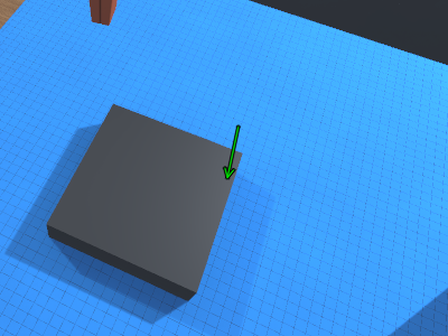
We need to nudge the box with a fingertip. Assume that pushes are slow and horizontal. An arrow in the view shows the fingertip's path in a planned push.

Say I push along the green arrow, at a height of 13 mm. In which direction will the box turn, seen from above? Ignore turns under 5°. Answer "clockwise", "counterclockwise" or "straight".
clockwise
